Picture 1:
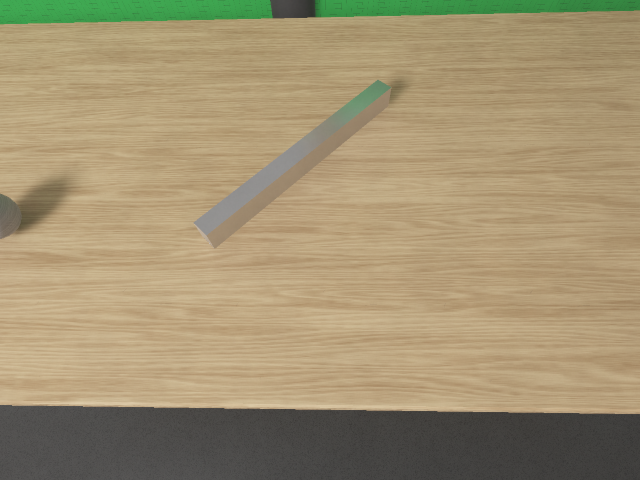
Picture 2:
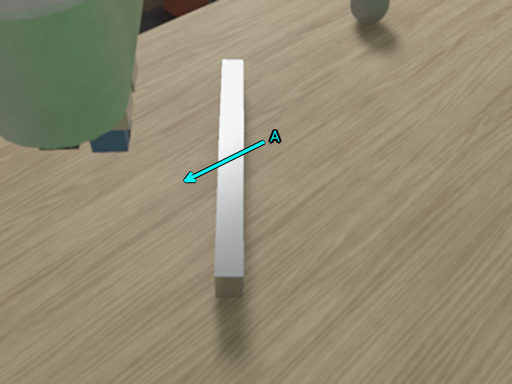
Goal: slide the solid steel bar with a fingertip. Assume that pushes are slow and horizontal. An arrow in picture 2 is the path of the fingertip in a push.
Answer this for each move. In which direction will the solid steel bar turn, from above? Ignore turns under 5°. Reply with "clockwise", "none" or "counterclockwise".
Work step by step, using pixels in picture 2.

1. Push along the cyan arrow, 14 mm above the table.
Center of mass: [231, 158]
Path: [263, 142] to [185, 180]
The line of the push goes through the center of mass.
That leaves almost no lever to turn it.
Answer: none
